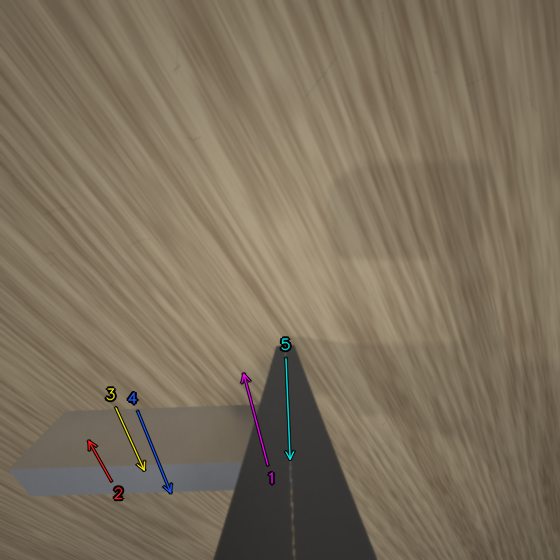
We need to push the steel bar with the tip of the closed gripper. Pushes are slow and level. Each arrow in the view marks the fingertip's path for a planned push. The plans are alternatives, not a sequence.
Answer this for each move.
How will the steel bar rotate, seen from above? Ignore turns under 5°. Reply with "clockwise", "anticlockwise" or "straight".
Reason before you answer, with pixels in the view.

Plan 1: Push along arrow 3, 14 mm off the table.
Center of mass: [172, 446]
Path: [115, 407] to [144, 470]
Looking along the push, its line passes 20 mm right of the center of mass.
Pushing on the right turns it counterclockwise.
Answer: anticlockwise

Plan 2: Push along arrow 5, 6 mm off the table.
Center of mass: [172, 446]
Path: [285, 358] to [290, 459]
Looking along the push, its line passes 62 mm left of the center of mass.
Pushing on the left turns it clockwise.
Answer: clockwise

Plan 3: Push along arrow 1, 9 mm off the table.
Center of mass: [172, 446]
Path: [267, 465] to [243, 374]
Looking along the push, its line passes 45 mm right of the center of mass.
Pushing on the right turns it counterclockwise.
Answer: anticlockwise

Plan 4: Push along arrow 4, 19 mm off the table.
Center of mass: [172, 446]
Path: [137, 411] to [170, 492]
Looking along the push, its line passes 6 mm right of the center of mass.
Pushing on the right turns it counterclockwise.
Answer: anticlockwise
